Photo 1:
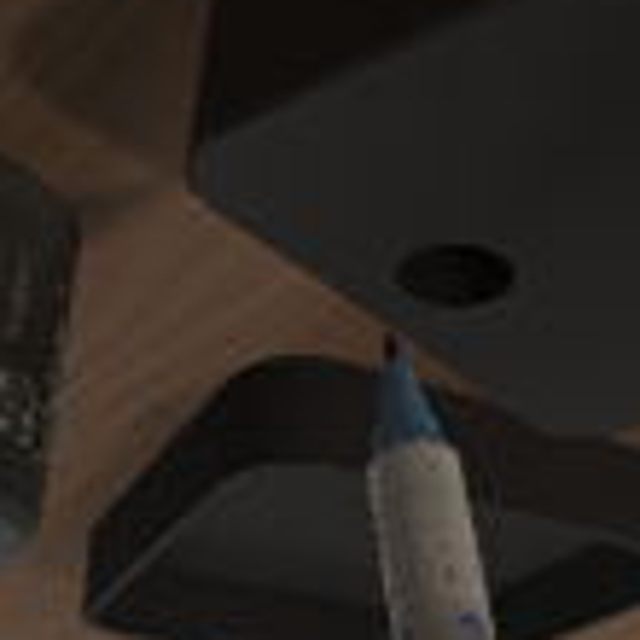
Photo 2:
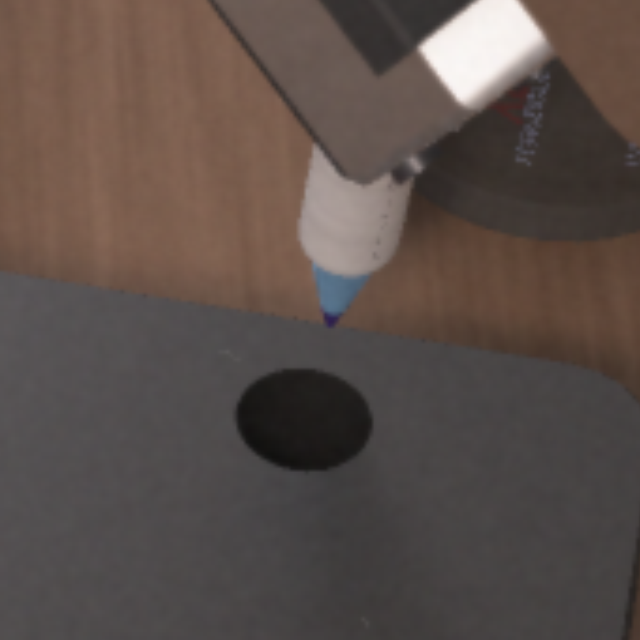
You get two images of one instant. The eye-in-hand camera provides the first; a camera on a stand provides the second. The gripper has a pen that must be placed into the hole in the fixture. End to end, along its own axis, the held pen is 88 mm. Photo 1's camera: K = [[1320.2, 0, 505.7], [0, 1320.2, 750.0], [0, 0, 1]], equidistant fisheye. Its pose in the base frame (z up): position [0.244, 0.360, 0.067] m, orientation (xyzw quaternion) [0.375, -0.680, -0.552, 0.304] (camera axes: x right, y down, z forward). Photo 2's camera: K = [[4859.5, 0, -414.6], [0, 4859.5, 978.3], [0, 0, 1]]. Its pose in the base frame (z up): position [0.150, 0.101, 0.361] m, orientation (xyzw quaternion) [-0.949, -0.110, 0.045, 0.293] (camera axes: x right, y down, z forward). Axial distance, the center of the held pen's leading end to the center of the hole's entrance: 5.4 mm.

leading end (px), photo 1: (388, 334)
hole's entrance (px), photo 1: (454, 276)
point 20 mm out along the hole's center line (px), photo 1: (452, 432)
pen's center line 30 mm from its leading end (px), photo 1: (429, 556)
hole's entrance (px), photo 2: (303, 419)
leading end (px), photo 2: (330, 323)
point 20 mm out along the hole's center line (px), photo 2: (324, 284)
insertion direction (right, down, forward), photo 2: [0.02, 0.57, 0.82]
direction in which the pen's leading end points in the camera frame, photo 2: [0.04, 0.35, 0.93]
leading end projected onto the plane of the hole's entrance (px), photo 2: (324, 359)
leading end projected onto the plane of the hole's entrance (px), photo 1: (390, 295)
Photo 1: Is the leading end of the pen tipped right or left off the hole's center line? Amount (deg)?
left, 10 degrees
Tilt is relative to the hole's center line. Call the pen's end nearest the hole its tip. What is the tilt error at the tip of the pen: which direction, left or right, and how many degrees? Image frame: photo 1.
Left, 10°
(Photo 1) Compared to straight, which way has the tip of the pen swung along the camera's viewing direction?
Away from the camera
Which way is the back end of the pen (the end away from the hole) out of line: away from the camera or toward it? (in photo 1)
Toward it
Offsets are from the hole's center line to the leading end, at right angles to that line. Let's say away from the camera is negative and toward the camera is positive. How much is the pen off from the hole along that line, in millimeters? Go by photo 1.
-4 mm
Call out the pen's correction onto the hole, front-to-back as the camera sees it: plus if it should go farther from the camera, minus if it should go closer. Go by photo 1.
-4 mm
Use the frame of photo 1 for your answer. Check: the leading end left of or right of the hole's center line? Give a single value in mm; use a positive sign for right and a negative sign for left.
-7
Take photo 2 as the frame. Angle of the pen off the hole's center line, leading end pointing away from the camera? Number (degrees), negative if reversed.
14
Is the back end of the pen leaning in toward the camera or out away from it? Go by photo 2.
toward
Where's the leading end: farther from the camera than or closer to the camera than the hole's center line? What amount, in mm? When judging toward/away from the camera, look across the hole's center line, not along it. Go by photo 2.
farther, 8 mm
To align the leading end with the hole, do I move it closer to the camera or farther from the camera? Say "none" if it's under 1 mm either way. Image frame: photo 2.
closer
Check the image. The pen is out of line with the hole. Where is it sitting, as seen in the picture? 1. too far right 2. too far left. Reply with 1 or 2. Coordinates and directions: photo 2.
1
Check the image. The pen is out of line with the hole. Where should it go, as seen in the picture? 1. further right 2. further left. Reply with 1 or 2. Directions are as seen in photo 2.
2
